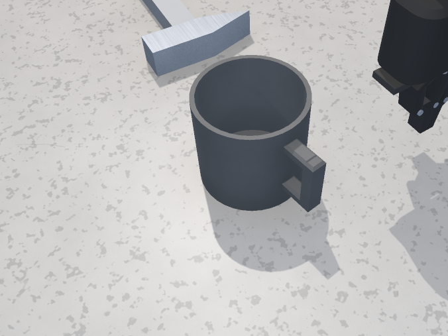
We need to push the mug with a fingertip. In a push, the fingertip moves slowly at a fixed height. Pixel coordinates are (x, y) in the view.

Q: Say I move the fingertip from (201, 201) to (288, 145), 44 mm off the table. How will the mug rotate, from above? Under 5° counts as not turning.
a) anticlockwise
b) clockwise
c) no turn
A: a
